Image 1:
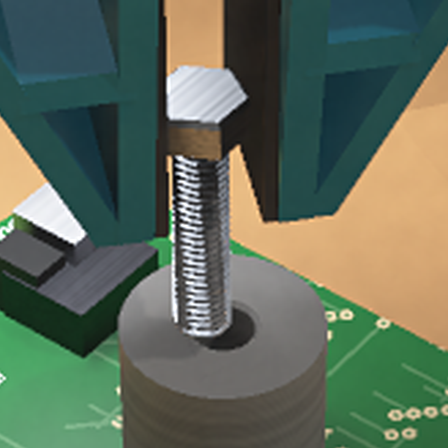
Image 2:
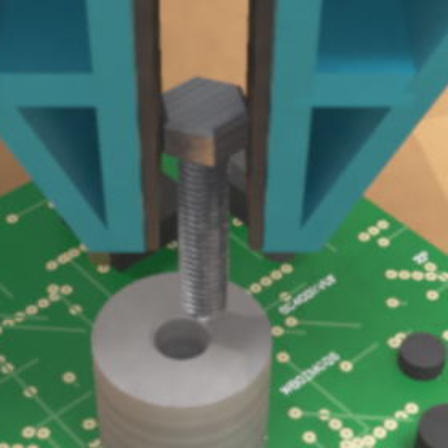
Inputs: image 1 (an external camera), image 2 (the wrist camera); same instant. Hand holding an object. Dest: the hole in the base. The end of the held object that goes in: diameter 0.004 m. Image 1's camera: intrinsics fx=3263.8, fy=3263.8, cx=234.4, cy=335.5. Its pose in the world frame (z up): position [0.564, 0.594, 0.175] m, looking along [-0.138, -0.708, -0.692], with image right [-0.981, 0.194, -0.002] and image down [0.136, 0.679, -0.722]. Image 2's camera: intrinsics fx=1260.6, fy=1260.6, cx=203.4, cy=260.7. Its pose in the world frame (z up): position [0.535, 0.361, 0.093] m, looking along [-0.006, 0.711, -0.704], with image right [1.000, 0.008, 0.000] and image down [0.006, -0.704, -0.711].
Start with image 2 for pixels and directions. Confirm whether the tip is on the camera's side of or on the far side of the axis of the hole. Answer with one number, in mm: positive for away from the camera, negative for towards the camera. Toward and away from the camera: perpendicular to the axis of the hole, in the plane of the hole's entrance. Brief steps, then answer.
Image 2: tip at (203, 303), hole at (181, 336)
Image 1: tip at (202, 321), hole at (223, 324)
Let g be the gap along the axis, d the offset away from image 2's camera, and s the offset to the right in image 2
s ≈ 1.8 mm
In image 2 it looks 2.6 mm out along the axis: 0.67 g + 0.74 d - 0.01 s = 2.6
In image 1 it looks 0.3 mm out along the axis: 0.72 g - 0.67 d - 0.14 s = 0.3
Solving: g = 2.2 mm, d = 1.5 mm
So: 1.5

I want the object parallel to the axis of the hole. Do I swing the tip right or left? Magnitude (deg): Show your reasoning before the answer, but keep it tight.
Tip at (203, 303)
20 mm back along its center line: (203, 108)
If it were straight, that would be at (203, 108)
The difference has a component of 0.0 px right
At about 14.22 px/mm, that's 0.0 / 14.22 = 0.0 mm
Its tail end leans asin(0.0 / 20) = 0° that way
So: 0°

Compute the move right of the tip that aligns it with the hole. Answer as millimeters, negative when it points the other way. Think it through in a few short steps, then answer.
Tip at (203, 303), hole at (181, 336)
Gap along the axis ≈ 2.2 mm
Pushed straight in, it lands at (203, 321)
Its miss has a component of 21.9 px right
Scale that way ≈ 12.15 px/mm
Offset = 21.9 / 12.15 = 1.8 mm
So: -1.8
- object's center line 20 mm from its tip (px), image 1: (199, 99)
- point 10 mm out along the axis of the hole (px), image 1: (222, 219)
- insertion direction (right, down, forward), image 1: [0.00, 0.72, 0.69]
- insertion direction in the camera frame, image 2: [0.00, 0.71, 0.70]
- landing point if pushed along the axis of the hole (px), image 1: (202, 343)

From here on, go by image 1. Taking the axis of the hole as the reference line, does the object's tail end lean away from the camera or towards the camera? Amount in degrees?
0°
